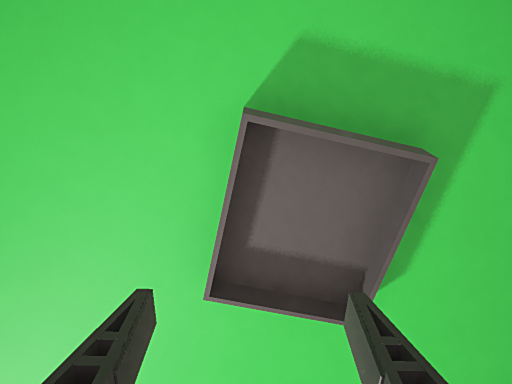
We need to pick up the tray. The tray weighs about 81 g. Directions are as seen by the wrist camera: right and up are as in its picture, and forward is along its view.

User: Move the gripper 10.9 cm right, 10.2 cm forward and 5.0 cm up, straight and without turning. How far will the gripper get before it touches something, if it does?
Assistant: All the way

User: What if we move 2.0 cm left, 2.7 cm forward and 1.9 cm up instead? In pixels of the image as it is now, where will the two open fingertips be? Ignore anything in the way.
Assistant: (127, 242) and (283, 245)

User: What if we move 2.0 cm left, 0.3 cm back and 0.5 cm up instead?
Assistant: (92, 294) and (288, 298)
